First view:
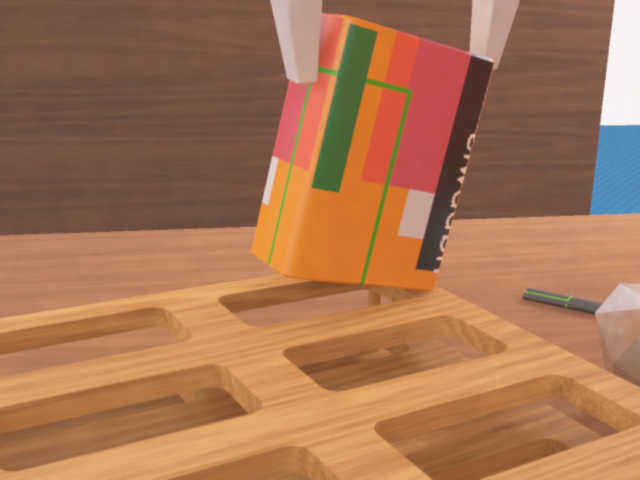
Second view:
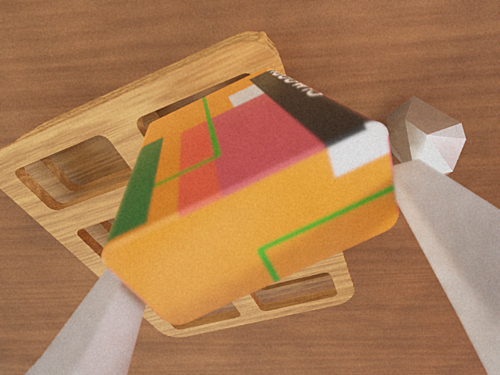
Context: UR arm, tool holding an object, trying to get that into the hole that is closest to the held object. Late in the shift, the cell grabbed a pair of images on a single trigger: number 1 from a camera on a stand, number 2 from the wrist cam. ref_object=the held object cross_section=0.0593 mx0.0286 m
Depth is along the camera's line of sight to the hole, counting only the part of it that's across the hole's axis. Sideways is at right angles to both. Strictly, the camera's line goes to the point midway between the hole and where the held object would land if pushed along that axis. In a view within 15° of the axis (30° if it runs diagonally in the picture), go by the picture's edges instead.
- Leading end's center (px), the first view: (343, 272)
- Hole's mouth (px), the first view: (316, 296)
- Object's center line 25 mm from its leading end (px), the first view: (361, 199)
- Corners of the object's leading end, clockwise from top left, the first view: (249, 252), (390, 267), (435, 291), (287, 278)
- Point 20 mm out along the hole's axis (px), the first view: (317, 238)
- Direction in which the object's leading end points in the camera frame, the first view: [-0.23, 0.96, 0.18]
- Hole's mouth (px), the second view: (204, 125)
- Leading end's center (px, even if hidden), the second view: (222, 124)
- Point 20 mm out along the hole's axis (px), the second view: (197, 144)
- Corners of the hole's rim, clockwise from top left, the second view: (132, 120), (252, 69), (275, 131), (166, 171)
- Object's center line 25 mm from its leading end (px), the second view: (230, 145)
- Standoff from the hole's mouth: 7.0 mm
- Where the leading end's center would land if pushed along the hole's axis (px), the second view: (224, 118)
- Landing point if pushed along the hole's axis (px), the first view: (343, 292)
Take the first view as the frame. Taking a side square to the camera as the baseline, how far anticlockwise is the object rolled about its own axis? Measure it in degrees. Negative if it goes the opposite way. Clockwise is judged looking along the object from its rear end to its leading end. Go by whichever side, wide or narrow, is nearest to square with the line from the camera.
35
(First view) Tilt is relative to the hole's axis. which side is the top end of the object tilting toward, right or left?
right
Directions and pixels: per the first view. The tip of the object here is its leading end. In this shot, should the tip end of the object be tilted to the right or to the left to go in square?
It should be tilted to the right.
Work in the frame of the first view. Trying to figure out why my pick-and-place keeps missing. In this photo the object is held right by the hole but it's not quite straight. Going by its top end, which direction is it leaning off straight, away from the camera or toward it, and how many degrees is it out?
Away from the camera, 6°
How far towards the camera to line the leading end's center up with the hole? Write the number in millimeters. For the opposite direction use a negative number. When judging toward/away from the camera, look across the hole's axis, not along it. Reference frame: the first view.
4.8
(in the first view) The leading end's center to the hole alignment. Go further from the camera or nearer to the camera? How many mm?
4.8 mm nearer
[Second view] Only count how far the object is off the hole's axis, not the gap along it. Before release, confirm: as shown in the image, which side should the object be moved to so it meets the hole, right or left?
Left
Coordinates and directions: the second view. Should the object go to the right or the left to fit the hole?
It should go to the left.
